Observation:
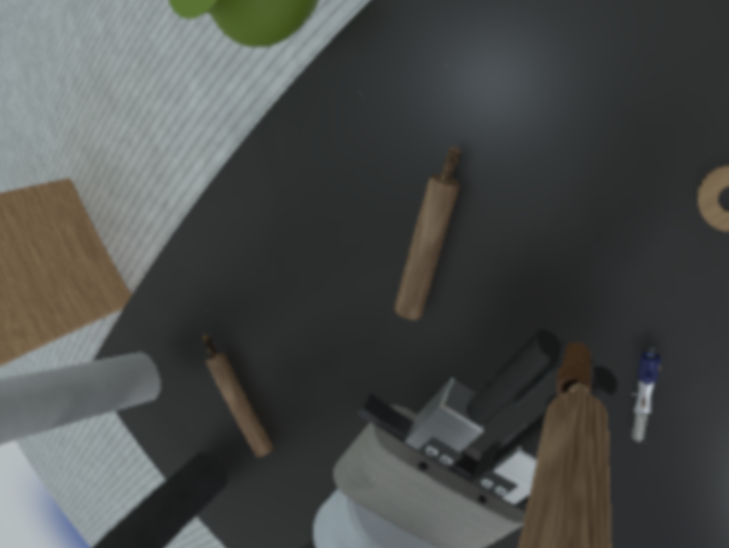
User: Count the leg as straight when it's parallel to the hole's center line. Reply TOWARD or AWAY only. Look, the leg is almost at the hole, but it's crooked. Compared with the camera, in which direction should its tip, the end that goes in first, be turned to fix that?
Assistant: TOWARD

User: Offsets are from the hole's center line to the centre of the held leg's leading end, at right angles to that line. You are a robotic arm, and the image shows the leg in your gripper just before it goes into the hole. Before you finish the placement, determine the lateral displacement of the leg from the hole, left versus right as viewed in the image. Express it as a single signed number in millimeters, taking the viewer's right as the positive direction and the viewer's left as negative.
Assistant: +2.1 mm
